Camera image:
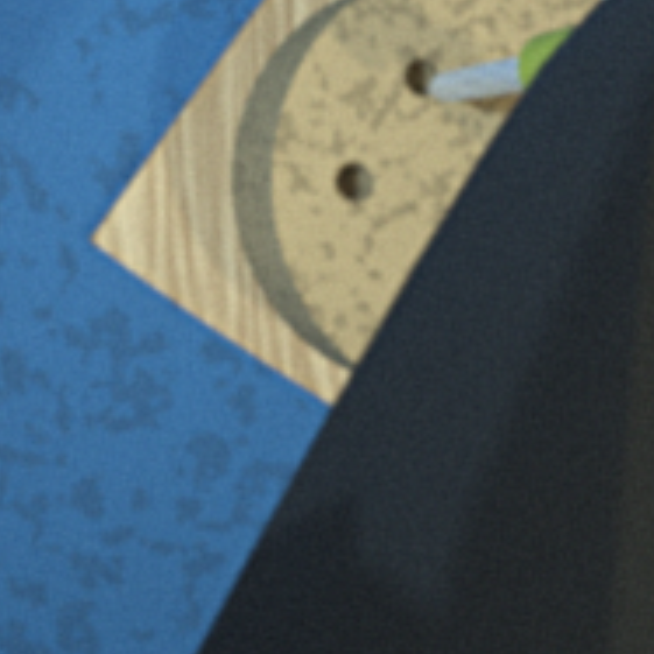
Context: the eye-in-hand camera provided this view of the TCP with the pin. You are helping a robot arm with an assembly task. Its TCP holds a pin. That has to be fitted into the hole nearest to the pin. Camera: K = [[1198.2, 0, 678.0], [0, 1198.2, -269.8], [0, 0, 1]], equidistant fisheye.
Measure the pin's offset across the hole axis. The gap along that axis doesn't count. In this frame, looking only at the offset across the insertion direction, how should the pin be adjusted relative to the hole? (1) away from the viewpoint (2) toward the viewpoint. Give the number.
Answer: 1
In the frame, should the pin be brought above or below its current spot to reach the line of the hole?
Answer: Above
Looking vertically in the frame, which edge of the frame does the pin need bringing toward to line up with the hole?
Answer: The top edge
